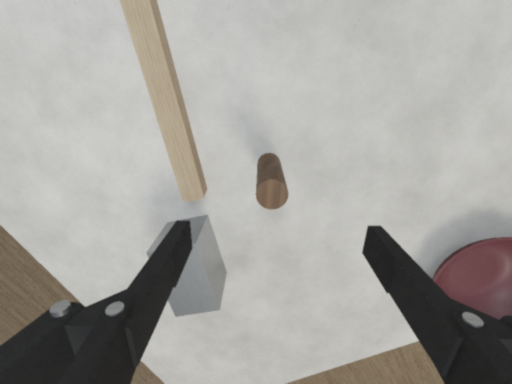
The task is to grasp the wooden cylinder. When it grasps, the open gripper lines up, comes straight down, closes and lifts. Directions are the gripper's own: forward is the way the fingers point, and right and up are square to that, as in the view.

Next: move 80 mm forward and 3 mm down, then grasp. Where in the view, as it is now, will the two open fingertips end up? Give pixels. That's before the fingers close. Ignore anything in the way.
[217, 184] and [324, 187]

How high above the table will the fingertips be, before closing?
56 mm

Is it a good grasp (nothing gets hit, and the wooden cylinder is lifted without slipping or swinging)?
Yes.

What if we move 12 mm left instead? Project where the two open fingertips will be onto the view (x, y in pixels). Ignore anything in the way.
[167, 234] and [340, 238]

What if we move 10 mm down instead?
[193, 252] and [360, 257]

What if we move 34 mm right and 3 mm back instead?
[260, 239] and [438, 244]

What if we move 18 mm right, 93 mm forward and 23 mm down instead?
[242, 200] and [340, 202]

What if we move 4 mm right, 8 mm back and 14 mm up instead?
[193, 216] and [387, 221]

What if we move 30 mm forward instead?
[204, 208] and [345, 211]

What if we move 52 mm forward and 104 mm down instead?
[216, 308] and [318, 311]
